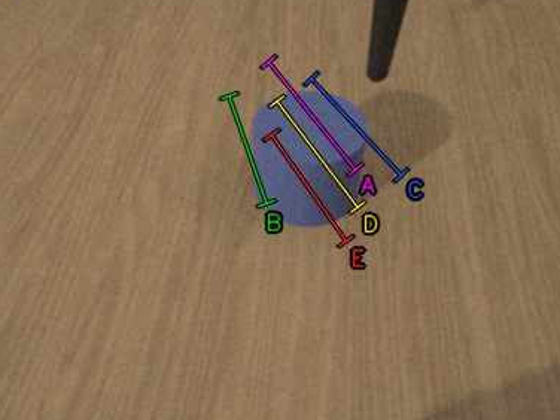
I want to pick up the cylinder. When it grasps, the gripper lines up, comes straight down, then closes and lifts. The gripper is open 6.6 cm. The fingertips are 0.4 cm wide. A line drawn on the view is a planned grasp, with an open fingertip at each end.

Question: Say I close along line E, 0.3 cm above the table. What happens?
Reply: It's held firmly, and lifts cleanly.
